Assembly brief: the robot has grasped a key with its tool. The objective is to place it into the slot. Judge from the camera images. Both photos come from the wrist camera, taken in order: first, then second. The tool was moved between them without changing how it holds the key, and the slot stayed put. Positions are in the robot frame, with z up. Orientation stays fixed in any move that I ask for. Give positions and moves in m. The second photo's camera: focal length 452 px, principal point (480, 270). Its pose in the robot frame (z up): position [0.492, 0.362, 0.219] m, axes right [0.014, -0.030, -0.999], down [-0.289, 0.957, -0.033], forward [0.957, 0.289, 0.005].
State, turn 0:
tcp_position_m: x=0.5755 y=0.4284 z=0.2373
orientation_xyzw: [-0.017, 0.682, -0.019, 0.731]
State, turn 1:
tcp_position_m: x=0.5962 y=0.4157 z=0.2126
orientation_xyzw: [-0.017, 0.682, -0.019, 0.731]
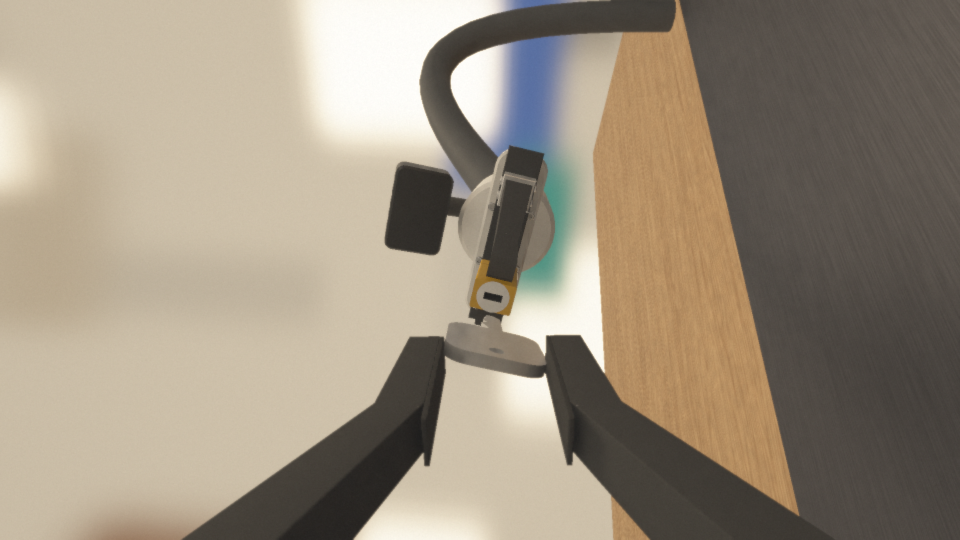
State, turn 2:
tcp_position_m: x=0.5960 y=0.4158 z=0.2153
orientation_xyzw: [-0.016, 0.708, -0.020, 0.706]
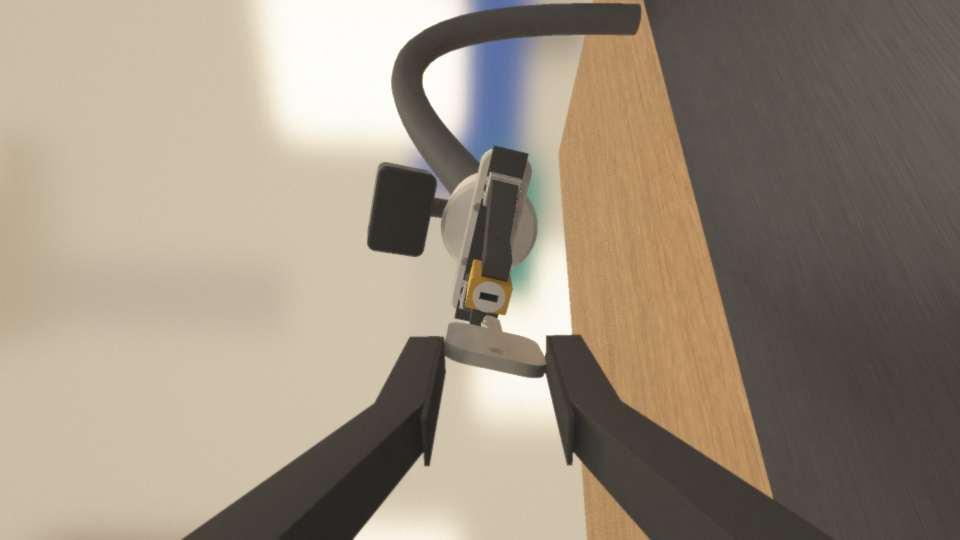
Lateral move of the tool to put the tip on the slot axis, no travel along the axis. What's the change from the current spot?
x=0.0000 y=-0.0001 z=-0.0001

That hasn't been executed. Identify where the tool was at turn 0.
x=0.5755 y=0.4284 z=0.2373
